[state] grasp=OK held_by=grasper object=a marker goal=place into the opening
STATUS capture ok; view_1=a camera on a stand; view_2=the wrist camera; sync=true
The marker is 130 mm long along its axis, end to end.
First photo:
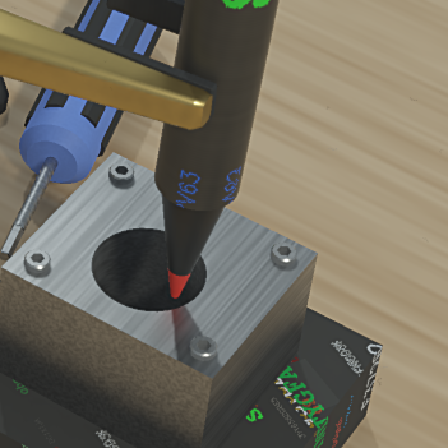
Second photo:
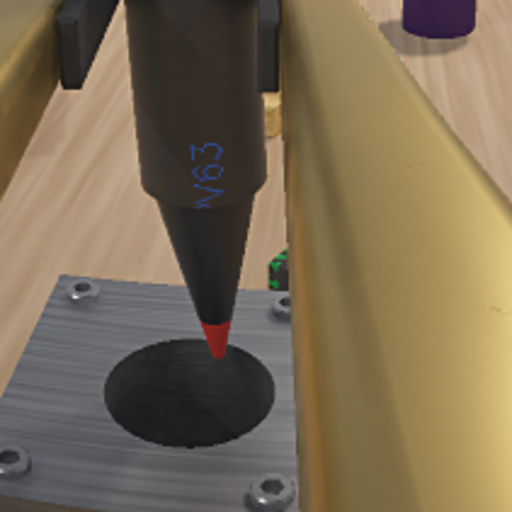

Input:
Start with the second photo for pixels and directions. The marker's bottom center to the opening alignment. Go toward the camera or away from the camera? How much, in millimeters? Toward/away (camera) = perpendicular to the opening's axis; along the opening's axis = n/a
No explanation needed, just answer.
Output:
toward, 7.9 mm
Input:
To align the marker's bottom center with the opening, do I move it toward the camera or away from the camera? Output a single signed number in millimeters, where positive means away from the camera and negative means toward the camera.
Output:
-7.9
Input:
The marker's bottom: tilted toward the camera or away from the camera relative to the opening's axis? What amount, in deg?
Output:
toward, 1°
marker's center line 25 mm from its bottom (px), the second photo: (207, 223)
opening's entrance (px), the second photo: (189, 390)
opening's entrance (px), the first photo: (148, 269)
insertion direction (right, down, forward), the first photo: [-0.02, 0.74, 0.67]
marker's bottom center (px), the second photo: (218, 355)
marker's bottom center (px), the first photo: (174, 295)
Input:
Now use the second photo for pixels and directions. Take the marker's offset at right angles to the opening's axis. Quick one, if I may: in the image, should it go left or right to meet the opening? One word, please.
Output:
left
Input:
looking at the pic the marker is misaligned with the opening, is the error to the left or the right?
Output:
to the right
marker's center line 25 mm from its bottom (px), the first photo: (191, 209)
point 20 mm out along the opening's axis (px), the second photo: (184, 286)
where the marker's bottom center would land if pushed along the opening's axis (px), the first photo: (174, 295)
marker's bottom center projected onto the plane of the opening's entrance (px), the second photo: (218, 356)
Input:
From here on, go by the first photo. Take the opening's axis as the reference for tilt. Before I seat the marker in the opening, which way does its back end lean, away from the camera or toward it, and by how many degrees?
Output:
Away from the camera, by 2 degrees.
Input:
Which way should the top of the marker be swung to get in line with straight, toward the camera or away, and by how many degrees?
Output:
Toward the camera, 2°
